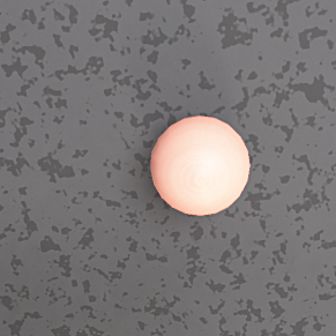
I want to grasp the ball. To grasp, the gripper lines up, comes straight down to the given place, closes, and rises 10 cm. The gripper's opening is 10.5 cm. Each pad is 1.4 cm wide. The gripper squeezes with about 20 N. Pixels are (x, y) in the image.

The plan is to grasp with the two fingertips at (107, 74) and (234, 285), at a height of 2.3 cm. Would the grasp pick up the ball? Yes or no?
Yes
